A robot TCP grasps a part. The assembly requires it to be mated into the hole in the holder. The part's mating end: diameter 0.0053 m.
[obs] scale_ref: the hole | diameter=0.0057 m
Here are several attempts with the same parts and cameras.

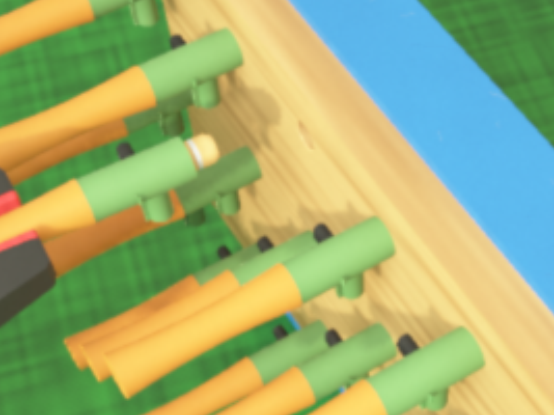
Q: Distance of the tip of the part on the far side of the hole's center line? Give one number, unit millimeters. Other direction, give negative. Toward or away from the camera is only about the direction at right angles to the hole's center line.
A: -5.5
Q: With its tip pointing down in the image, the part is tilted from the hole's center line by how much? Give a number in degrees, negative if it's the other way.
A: +2
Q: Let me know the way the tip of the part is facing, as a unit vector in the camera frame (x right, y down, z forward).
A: [0.86, -0.43, 0.26]

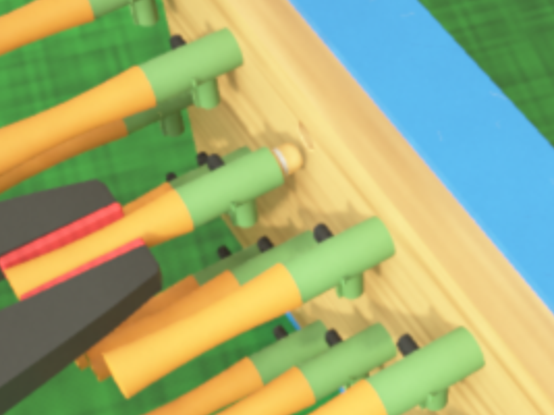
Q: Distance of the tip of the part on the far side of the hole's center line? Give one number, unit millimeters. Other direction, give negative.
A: +5.0
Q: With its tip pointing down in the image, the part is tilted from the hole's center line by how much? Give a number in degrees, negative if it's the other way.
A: 0
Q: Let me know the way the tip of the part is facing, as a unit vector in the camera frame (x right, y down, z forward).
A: [0.84, -0.46, 0.29]

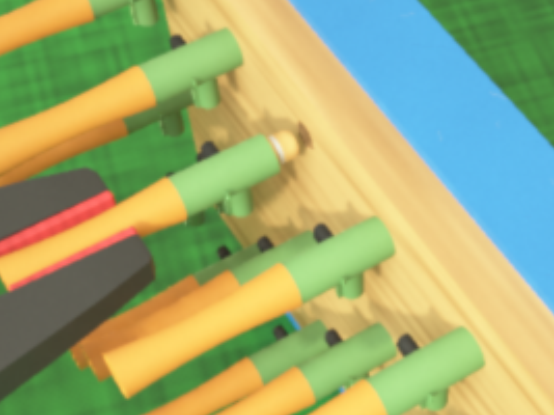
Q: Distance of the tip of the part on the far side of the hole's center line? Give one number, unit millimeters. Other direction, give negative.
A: 0.0
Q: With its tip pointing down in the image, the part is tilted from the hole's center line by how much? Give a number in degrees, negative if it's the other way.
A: 0
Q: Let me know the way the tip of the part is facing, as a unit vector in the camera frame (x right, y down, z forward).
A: [0.84, -0.46, 0.29]

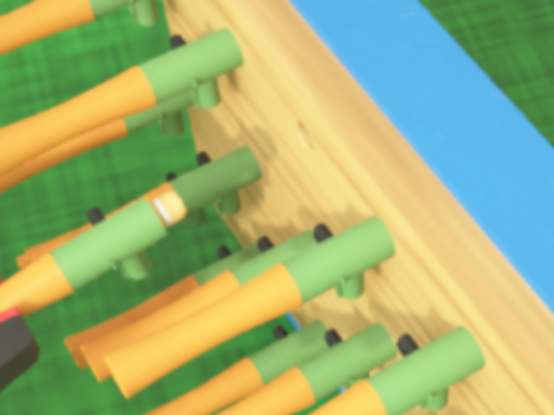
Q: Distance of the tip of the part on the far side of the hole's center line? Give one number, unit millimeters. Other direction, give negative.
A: +1.0
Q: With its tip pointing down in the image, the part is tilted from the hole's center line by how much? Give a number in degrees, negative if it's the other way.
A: -5
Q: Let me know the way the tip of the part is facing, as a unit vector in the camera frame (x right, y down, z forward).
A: [0.82, -0.53, 0.20]

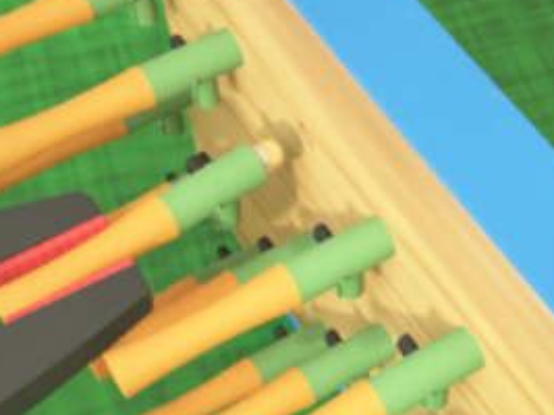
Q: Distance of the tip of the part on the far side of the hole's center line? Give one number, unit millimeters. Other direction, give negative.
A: 0.0
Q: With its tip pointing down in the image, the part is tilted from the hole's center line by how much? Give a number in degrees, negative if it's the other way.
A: -5
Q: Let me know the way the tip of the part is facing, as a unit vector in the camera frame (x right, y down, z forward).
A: [0.78, -0.53, 0.34]

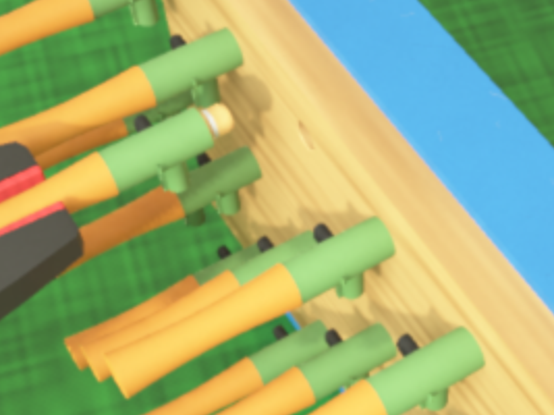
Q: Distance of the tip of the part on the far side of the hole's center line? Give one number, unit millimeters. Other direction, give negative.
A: +0.9
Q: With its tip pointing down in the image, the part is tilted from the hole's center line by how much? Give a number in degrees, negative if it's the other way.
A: 0
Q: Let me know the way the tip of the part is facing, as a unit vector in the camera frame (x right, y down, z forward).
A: [0.84, -0.47, 0.28]

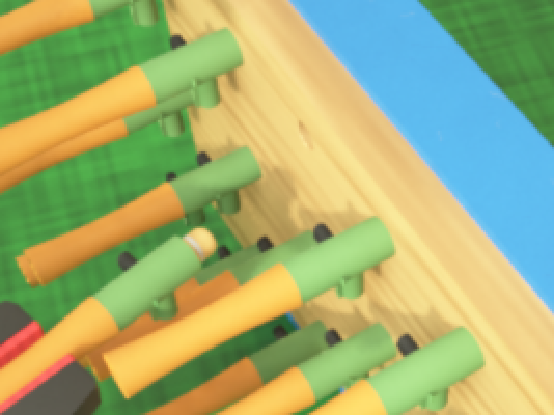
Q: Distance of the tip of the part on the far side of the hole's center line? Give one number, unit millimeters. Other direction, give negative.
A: +3.6
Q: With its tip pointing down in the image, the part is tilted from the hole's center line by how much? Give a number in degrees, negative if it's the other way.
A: -10
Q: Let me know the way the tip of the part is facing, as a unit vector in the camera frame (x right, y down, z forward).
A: [0.69, -0.60, 0.40]

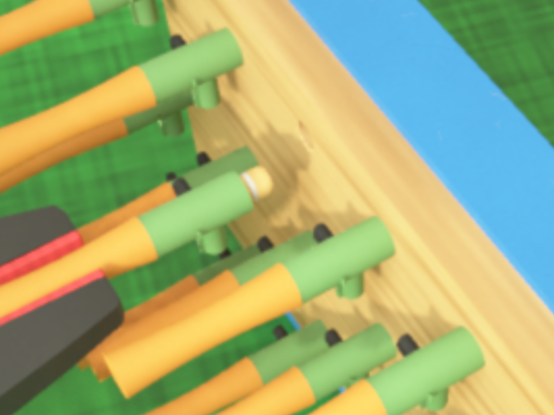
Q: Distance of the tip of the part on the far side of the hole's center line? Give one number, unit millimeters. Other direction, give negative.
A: -4.4
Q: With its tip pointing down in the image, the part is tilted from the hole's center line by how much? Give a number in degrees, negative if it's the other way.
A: 0
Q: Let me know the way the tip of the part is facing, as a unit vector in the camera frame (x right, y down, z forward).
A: [0.84, -0.46, 0.29]
